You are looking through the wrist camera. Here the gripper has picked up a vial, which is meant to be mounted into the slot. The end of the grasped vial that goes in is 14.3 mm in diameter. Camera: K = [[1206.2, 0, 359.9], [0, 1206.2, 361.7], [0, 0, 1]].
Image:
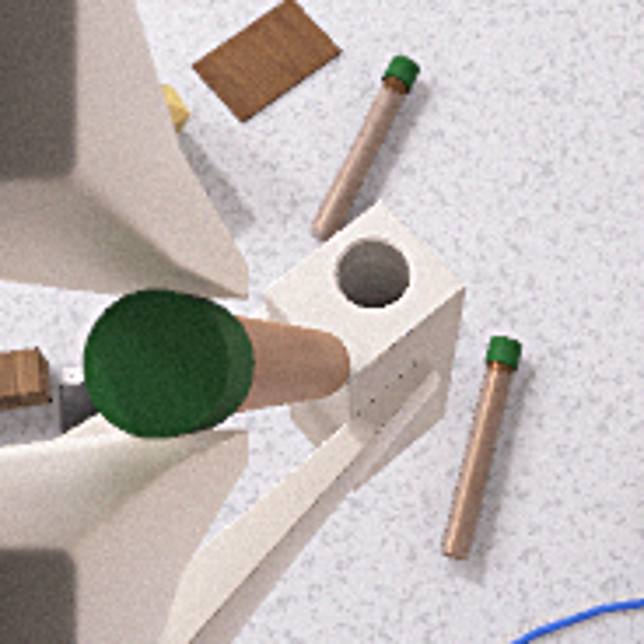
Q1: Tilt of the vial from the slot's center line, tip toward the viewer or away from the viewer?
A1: Away
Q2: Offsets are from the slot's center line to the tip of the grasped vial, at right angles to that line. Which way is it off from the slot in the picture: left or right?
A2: Left
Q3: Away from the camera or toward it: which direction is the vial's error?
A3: Toward the camera.
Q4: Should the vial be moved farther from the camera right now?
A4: Yes
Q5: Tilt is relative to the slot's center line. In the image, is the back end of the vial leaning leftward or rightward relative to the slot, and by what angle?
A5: Leftward, 8°
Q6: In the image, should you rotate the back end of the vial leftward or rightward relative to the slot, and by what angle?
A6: Rightward, 8°
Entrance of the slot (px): (373, 273)
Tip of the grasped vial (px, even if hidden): (316, 364)
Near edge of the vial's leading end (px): (319, 395)
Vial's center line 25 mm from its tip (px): (294, 364)
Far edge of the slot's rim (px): (371, 239)
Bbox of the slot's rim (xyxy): [336, 239, 410, 307]
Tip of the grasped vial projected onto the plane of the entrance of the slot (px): (317, 368)
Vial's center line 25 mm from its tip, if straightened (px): (310, 317)
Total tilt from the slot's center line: 21°
